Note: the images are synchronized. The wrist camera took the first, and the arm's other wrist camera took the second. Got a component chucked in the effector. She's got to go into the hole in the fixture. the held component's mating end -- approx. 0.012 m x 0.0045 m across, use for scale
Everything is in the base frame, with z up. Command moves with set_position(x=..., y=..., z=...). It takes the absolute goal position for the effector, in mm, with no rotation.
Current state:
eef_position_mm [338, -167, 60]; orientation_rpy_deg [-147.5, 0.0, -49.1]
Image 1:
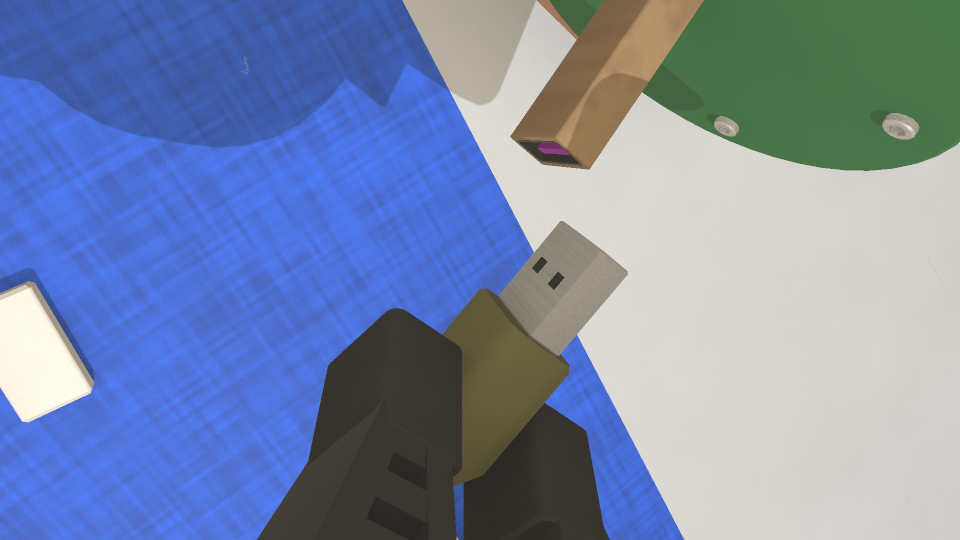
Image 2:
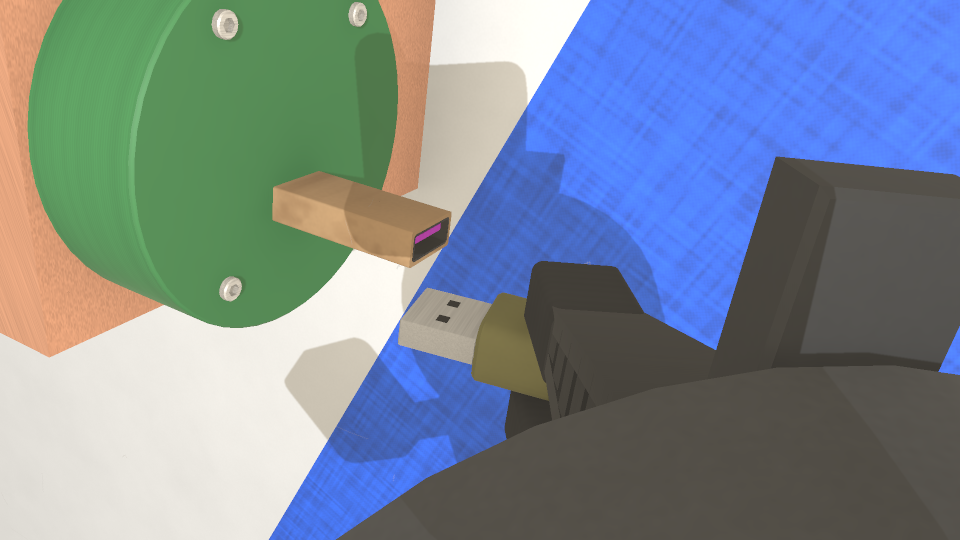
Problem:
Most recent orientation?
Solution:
[-147.5, 0.0, -49.1]
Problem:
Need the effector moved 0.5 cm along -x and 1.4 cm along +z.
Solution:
set_position(x=333, y=-167, z=74)
